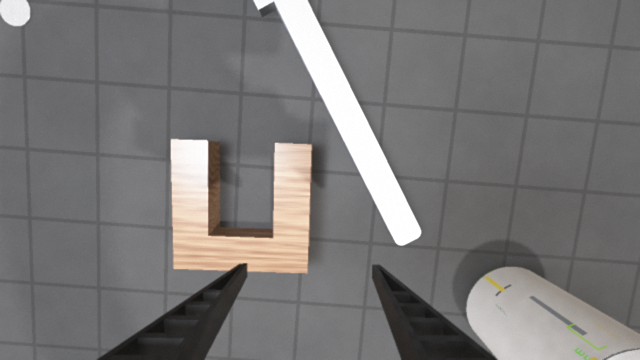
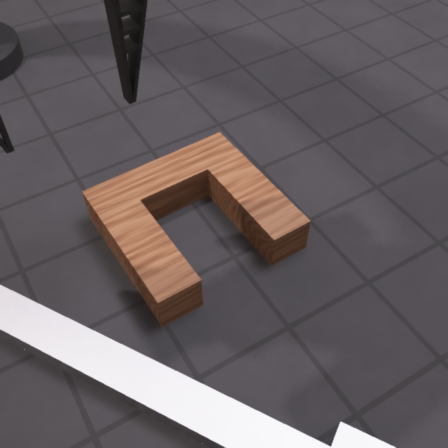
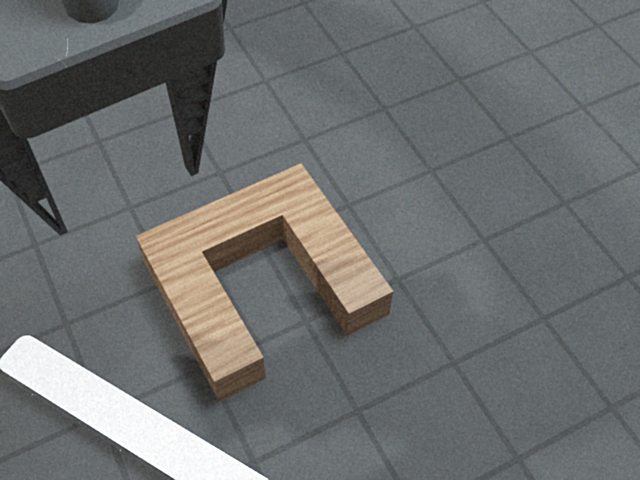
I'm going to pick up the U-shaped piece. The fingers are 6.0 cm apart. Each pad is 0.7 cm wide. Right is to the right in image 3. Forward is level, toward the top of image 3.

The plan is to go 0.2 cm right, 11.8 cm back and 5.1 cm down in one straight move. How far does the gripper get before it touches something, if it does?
All the way
